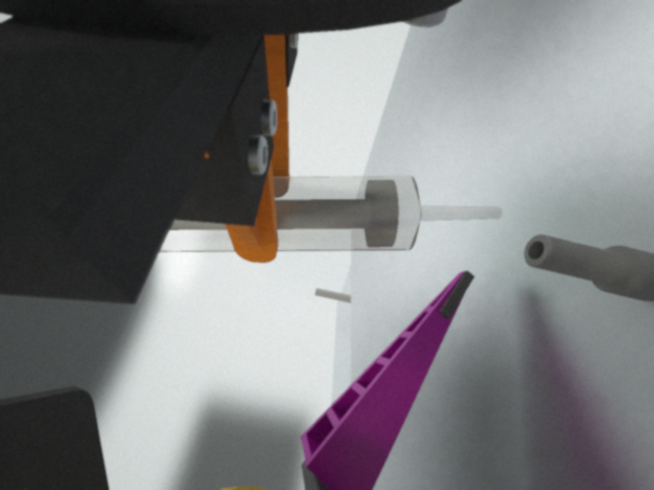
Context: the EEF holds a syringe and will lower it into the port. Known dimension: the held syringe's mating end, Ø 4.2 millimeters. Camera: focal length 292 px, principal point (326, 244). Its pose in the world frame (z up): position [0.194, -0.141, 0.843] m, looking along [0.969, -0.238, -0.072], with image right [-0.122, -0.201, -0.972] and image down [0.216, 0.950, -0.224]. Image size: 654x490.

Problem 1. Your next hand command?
Swing the syringe's rear end 14° up in the image, pivoting on its leading end. Move the syringe 7 mm down in the image and 6 mm towards the camera. Then slide it straight in.
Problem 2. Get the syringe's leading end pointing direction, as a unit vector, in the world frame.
[-0.13, -0.21, -0.97]
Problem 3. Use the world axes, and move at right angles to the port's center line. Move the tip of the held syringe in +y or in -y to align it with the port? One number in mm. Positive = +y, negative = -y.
9
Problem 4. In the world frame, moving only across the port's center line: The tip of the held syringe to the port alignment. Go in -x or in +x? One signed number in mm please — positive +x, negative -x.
-2
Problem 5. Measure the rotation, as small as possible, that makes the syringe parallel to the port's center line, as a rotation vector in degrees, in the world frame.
[12, -7, 0]
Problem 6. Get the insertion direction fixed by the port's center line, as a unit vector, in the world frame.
[0.00, 0.00, -1.00]
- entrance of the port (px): (535, 250)
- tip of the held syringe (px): (498, 212)
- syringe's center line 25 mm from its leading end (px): (404, 213)
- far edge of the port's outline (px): (529, 248)
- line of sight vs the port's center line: 51°
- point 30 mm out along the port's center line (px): (424, 223)
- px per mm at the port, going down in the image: 4.0
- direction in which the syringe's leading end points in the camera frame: [1.00, -0.01, 0.00]
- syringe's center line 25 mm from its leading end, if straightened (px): (409, 190)
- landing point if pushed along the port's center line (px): (530, 220)
